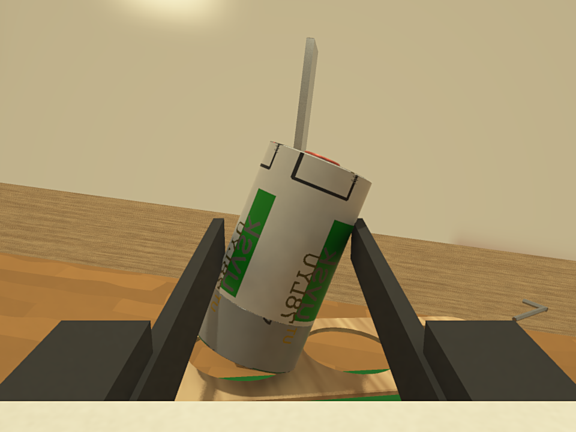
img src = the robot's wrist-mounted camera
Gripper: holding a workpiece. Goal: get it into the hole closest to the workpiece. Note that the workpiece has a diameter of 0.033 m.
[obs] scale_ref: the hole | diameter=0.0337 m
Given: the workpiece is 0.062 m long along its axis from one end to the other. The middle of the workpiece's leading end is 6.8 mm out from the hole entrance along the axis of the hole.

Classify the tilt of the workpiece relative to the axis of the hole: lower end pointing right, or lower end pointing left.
Left

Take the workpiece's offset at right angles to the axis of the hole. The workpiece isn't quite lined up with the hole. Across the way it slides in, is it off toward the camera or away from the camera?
toward

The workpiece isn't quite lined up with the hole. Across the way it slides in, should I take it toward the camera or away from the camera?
away

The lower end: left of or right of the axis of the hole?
Right

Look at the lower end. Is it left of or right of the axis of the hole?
Right

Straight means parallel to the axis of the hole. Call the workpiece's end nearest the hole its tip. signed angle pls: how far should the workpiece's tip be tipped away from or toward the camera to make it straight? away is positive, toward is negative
+6°

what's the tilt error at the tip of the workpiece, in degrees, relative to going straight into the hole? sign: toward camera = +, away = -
+6°

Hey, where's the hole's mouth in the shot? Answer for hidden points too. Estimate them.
[238, 352]

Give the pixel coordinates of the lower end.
[246, 345]

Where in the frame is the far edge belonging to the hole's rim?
[241, 330]

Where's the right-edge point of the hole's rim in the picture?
[289, 357]

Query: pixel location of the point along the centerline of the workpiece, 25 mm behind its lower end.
[276, 271]

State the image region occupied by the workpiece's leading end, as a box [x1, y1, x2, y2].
[195, 320, 295, 374]

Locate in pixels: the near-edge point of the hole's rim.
[234, 380]

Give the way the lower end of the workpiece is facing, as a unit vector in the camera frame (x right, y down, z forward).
[-0.37, 0.92, 0.08]

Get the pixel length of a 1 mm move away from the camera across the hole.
1.5

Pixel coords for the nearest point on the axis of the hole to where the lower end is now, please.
[240, 333]

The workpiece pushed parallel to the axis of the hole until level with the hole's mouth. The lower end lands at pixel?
[243, 365]

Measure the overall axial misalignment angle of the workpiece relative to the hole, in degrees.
17
